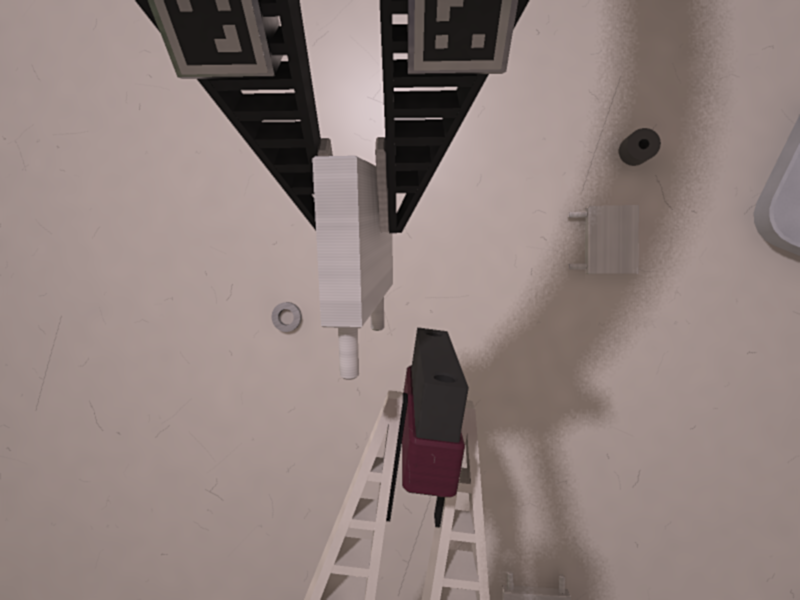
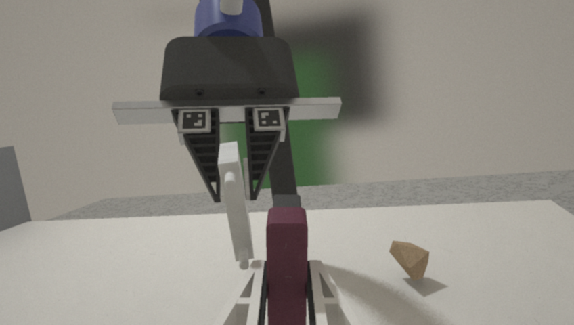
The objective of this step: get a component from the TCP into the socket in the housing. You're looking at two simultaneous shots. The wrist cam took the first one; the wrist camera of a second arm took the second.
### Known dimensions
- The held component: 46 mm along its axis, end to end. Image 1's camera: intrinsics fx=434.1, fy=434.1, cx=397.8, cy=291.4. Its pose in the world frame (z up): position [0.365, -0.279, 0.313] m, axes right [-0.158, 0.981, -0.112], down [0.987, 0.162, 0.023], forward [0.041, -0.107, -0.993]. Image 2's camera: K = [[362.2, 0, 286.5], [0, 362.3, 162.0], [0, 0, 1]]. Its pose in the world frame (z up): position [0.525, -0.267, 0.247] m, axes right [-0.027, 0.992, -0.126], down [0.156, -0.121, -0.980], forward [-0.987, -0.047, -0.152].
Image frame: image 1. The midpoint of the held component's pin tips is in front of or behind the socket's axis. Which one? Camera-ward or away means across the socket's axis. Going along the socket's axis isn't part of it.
in front
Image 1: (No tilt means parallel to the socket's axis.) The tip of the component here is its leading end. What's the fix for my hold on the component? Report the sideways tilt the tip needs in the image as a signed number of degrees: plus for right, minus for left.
-8°
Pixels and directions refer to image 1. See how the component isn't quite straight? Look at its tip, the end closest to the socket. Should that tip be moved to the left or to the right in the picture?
Left
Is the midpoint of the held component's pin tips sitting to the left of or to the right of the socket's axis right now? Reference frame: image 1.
left
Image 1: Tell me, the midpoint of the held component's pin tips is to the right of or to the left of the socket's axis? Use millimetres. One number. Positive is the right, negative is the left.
-19.5
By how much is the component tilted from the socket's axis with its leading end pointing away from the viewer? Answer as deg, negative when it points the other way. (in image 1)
1
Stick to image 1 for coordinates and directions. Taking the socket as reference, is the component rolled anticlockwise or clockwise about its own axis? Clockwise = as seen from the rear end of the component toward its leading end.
clockwise
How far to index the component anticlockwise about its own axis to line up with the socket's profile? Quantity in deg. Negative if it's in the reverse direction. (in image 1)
6
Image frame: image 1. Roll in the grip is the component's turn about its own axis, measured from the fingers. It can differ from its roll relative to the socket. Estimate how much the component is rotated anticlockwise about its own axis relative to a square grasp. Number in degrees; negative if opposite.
-6
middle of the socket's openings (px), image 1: [438, 352]
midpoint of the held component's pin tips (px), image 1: [365, 349]
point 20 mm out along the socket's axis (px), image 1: [449, 282]
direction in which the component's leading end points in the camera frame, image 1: [0.01, 0.98, 0.20]
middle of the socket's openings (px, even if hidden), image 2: [287, 248]
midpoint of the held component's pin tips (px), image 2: [237, 228]
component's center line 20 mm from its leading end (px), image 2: [236, 206]
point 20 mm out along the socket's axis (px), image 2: [287, 225]
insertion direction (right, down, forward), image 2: [0.00, 0.30, -0.95]
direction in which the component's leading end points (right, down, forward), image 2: [0.14, 0.31, -0.94]
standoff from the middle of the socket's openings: 1.1 mm
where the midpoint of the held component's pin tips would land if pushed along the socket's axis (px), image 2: [237, 229]
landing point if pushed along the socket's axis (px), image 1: [365, 353]
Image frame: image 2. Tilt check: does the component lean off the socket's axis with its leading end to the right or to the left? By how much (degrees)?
8° right
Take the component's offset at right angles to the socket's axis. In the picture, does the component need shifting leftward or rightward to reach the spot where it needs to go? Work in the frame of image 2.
It needs shifting rightward.
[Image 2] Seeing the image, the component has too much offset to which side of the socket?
The left
